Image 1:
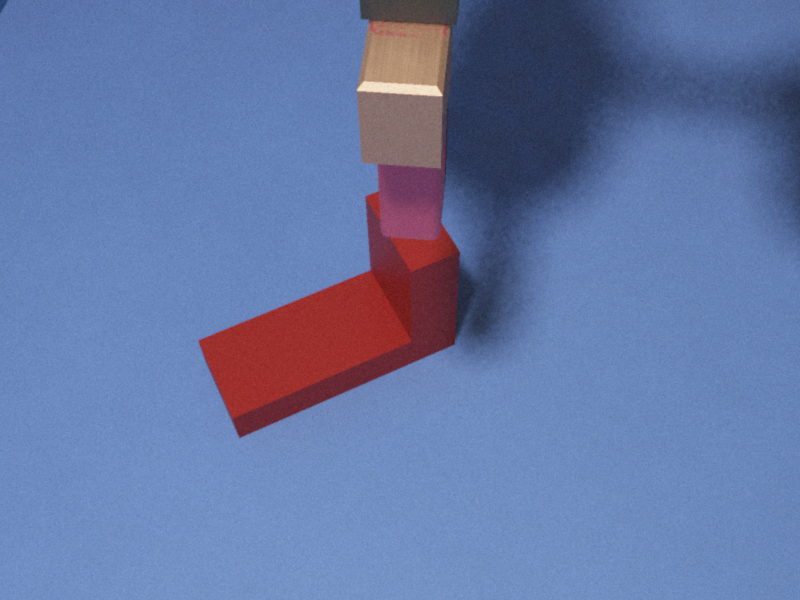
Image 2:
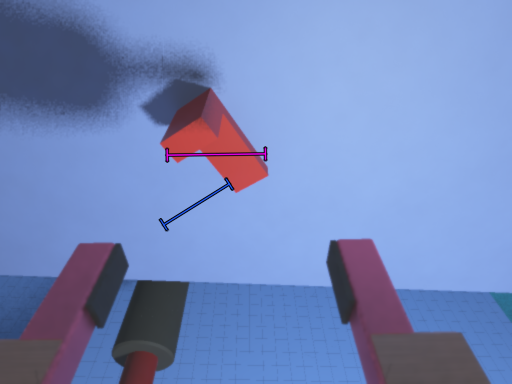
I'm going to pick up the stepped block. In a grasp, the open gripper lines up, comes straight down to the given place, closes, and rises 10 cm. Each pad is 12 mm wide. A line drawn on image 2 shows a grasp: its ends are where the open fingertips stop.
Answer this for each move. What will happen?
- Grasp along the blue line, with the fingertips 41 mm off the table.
The fingers miss it, and close on air.
